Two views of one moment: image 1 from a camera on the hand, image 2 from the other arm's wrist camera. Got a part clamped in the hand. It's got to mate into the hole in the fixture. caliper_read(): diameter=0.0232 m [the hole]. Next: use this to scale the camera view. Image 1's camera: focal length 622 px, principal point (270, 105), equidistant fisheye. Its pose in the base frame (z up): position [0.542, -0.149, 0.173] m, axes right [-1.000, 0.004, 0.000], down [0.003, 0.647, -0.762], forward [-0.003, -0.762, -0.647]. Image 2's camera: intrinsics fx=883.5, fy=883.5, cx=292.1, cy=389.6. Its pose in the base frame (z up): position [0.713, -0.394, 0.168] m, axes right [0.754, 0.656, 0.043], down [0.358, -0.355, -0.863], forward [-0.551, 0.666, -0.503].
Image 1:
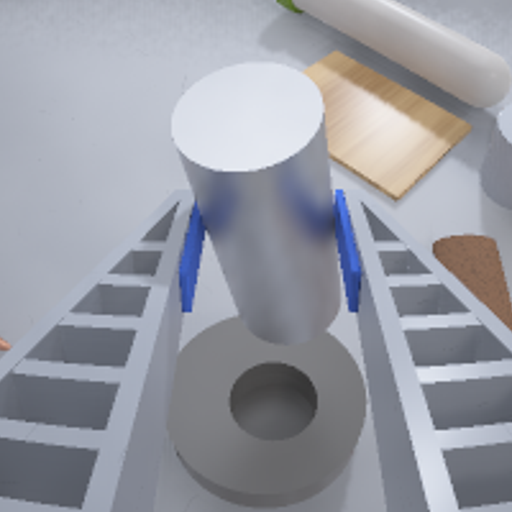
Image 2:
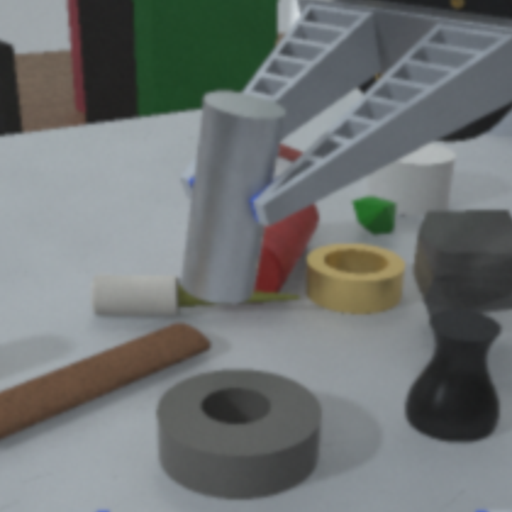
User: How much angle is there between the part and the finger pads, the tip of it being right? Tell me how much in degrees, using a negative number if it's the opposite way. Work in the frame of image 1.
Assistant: 8
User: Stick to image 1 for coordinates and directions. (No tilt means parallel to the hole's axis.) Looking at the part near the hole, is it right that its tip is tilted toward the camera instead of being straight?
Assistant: No
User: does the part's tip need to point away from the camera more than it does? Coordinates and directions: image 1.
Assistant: no
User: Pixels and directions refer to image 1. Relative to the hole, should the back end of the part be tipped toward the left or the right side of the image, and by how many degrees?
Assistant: Toward the right side, 8 degrees
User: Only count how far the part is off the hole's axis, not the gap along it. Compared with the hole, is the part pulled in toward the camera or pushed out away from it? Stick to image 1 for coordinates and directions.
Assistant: Pushed out
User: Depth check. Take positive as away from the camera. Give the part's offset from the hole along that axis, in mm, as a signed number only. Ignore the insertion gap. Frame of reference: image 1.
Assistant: +6
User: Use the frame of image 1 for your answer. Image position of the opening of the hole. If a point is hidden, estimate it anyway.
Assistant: (273, 400)
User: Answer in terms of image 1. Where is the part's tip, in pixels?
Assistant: (289, 297)
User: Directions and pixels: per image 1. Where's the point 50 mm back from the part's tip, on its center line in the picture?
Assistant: (251, 135)
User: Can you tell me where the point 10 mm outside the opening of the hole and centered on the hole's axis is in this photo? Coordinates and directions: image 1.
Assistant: (273, 385)
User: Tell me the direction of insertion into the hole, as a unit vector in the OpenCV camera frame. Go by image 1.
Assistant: [0.00, 0.76, 0.65]
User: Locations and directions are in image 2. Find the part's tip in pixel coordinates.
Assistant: (217, 285)
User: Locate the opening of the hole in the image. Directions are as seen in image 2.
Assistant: (236, 405)
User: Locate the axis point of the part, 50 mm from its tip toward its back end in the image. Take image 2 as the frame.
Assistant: (242, 122)
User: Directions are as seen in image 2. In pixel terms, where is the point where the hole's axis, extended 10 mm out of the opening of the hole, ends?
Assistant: (236, 379)
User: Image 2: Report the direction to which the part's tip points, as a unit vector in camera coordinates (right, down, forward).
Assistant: [-0.18, 0.83, 0.53]
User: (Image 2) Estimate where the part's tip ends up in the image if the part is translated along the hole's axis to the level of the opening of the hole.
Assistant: (217, 408)
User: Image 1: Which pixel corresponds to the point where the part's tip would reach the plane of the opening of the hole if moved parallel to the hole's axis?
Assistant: (285, 381)
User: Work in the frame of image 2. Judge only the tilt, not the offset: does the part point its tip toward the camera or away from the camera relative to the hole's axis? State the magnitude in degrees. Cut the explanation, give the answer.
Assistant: Away, 3 degrees
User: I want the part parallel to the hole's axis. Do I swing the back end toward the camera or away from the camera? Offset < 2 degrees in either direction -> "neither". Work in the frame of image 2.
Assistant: Away
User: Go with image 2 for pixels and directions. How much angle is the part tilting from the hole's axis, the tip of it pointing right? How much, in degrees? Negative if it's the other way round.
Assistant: -8
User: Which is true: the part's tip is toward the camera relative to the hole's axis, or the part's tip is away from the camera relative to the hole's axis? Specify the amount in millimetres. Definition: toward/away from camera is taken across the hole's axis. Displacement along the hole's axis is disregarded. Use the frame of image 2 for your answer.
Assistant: Toward, 2 mm
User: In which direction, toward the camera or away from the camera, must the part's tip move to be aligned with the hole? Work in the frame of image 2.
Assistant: Away
